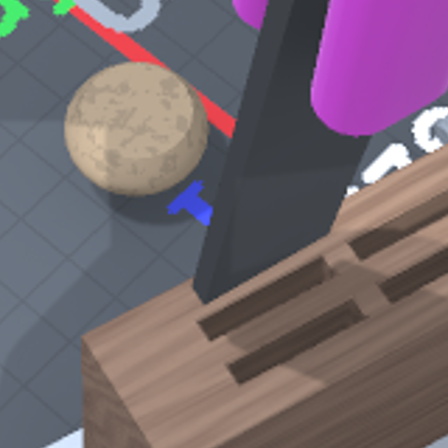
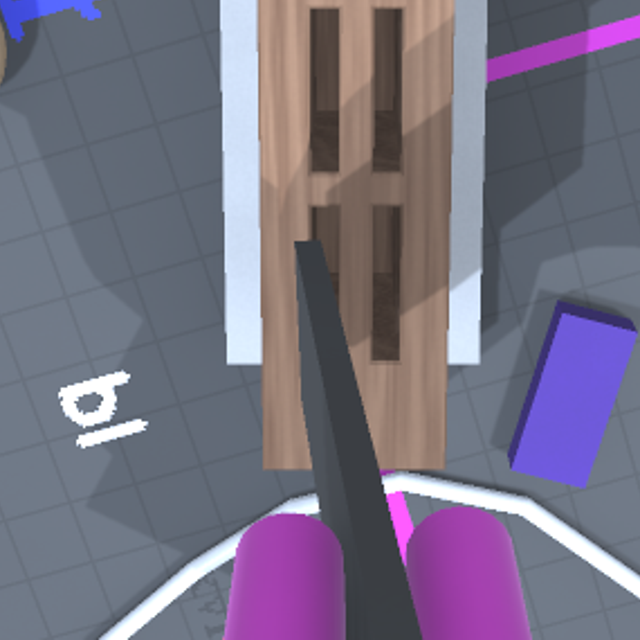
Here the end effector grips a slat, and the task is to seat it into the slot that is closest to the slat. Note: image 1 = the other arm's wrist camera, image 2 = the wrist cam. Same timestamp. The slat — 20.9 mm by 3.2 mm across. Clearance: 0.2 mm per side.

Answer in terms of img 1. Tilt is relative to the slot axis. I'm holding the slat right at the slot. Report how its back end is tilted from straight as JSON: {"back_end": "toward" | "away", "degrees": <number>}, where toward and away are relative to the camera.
{"back_end": "toward", "degrees": 4}
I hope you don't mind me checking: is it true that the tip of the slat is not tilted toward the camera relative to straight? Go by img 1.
Yes
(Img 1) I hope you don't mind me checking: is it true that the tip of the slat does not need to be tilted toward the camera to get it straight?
No
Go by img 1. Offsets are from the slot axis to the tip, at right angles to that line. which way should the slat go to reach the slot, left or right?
right
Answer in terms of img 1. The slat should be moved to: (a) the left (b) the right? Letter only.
b
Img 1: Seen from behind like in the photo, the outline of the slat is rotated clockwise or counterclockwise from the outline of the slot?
counterclockwise
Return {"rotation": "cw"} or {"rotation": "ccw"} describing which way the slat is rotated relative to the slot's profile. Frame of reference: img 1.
{"rotation": "ccw"}
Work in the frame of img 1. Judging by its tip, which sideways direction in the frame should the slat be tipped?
Right
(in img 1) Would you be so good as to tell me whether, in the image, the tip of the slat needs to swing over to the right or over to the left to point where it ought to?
It needs to swing 4° over to the right.
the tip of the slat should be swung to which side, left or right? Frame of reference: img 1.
right
